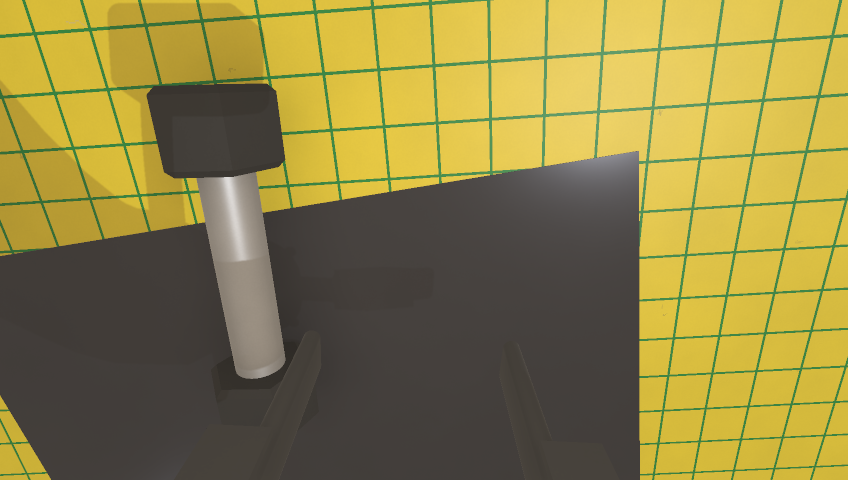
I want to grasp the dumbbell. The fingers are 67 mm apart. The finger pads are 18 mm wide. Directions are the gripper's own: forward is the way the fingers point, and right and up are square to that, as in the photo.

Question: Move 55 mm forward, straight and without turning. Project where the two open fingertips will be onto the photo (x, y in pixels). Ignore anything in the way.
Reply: [347, 284] and [482, 292]

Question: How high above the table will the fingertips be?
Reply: 16 mm

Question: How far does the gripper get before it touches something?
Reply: All the way
